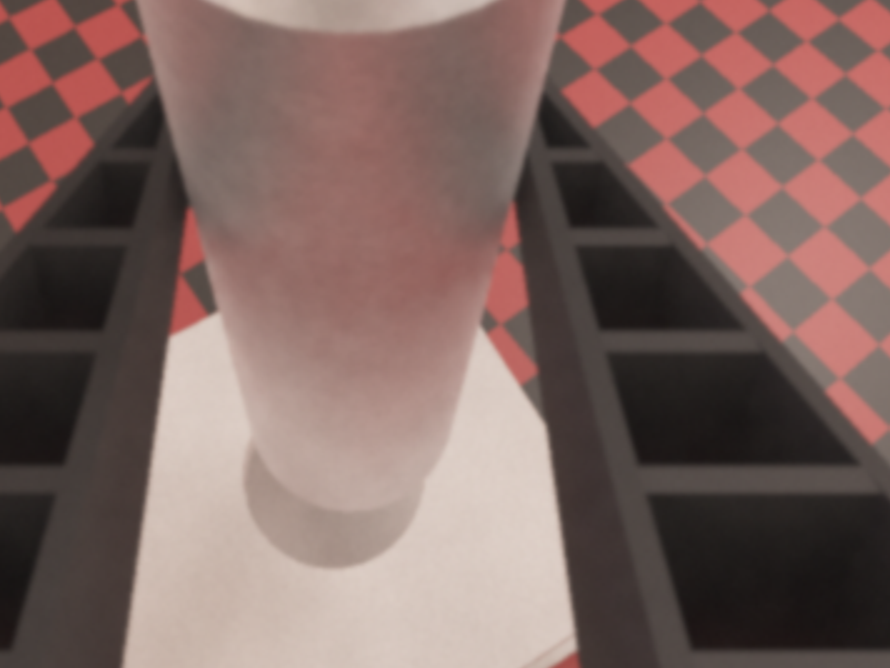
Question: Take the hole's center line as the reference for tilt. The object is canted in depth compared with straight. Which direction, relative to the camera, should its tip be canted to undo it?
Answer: Toward the camera

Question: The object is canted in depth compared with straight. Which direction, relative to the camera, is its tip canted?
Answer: Away from the camera

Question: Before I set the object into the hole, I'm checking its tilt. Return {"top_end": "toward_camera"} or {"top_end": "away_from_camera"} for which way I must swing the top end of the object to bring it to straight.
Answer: {"top_end": "away_from_camera"}

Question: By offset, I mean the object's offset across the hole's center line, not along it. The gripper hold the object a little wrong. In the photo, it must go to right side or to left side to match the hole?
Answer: Left side

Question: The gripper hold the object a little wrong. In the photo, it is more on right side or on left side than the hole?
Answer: Right side
